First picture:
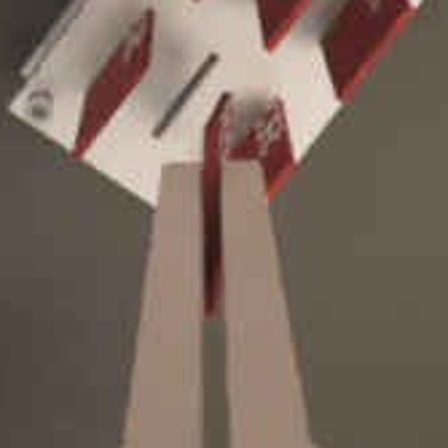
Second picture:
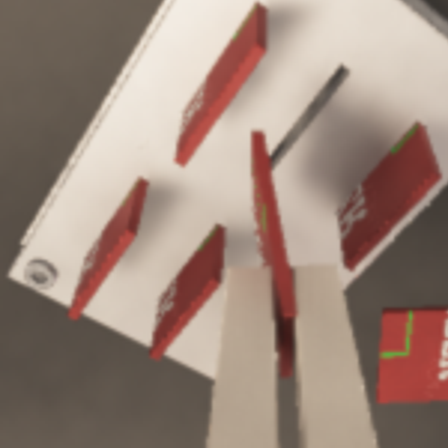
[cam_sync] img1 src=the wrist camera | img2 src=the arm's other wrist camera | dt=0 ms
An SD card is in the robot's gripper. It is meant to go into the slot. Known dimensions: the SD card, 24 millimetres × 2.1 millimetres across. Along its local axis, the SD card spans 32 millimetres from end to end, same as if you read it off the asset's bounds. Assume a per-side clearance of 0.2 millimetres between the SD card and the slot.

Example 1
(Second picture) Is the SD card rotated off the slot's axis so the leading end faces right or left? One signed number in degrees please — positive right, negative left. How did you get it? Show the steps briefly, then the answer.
Leading end at (257, 176)
30 mm back along its center line: (286, 337)
If it were straight, that would be at (256, 282)
The difference has a component of 26.1 px right
At about 6.86 px/mm, that's 26.1 / 6.86 = 3.8 mm
Its rear end leans asin(3.8 / 30) = 7° that way, so its leading end points left
So: -7
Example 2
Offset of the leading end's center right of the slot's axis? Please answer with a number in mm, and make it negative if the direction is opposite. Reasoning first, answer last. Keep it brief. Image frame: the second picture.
Leading end at (257, 176), slot at (304, 120)
Gap along the axis ≈ 19.9 mm
Pushed straight in, it lands at (258, 123)
Its miss has a component of 46.6 px left
Scale that way ≈ 5.36 px/mm
Offset = 46.6 / 5.36 = 8.7 mm
So: -8.7
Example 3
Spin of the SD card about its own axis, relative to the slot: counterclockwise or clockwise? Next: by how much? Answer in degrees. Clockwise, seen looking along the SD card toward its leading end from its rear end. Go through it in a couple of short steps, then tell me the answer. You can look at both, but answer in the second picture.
Across its leading end, its midline runs from (251, 176) to (263, 175)
Matched to the slot, that would run from (252, 174) to (262, 177)
So it's rolled about 37° counterclockwise
So: Counterclockwise, 37 degrees
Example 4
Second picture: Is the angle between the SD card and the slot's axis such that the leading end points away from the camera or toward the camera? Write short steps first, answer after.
Leading end at (257, 176)
30 mm back along its center line: (286, 337)
If it were straight, that would be at (256, 282)
The difference has a component of 70.7 px away from the camera
At about 5.39 px/mm, that's 70.7 / 5.39 = 13.1 mm
Its rear end leans asin(13.1 / 30) = 26° that way, so its leading end points toward the camera
So: Toward
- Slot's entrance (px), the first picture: (185, 96)
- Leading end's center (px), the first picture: (227, 160)
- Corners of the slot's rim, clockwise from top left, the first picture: (212, 51), (221, 57), (158, 140), (149, 134)
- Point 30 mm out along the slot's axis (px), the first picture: (184, 206)
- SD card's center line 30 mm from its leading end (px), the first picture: (210, 214)
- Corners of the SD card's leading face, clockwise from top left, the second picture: (250, 129), (263, 128), (263, 214), (252, 216)
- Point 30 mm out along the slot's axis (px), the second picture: (312, 203)
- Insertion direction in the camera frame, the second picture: [0.00, -0.67, 0.75]
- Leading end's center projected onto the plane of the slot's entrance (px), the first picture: (222, 93)
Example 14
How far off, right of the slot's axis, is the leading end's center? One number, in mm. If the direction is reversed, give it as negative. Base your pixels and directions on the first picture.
8.7
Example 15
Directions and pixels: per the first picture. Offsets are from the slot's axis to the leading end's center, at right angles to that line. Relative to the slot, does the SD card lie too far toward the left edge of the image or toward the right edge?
It lies too far toward the right edge.
